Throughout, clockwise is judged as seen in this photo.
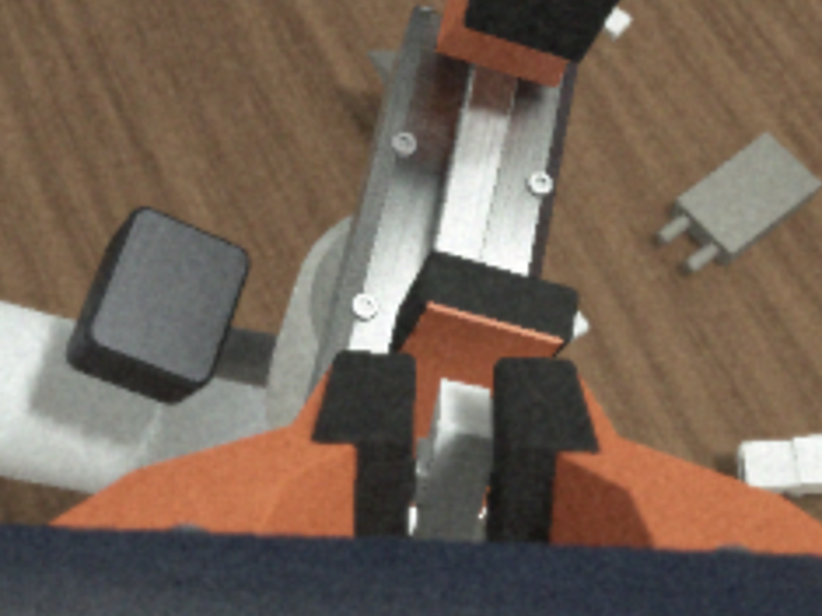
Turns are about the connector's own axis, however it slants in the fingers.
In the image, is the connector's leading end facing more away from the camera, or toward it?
Away
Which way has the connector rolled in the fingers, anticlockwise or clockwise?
Clockwise
